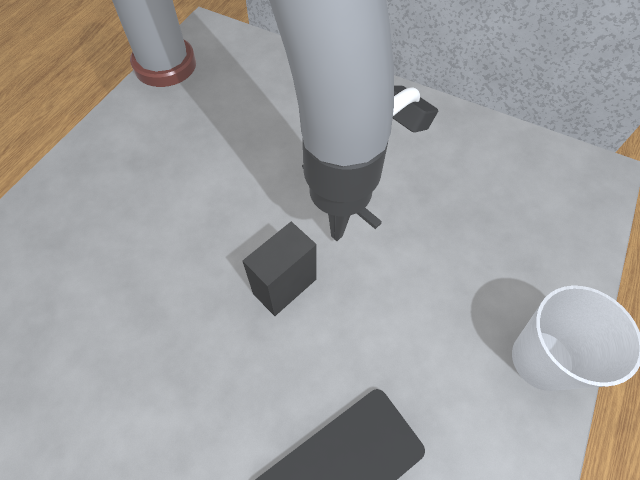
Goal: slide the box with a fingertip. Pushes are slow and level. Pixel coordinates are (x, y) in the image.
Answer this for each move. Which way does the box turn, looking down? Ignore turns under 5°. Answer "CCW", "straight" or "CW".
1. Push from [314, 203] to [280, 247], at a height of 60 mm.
CCW
